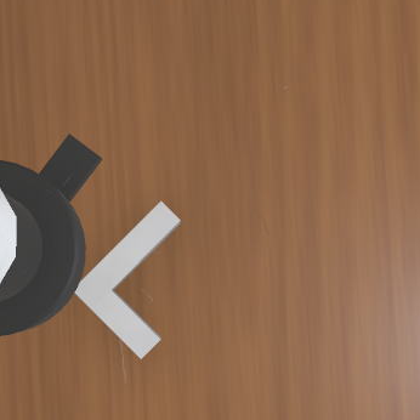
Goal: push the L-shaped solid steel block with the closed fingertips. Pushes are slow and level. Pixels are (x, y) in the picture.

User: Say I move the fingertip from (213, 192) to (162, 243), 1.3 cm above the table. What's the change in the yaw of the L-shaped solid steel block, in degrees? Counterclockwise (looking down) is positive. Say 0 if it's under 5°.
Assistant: 0
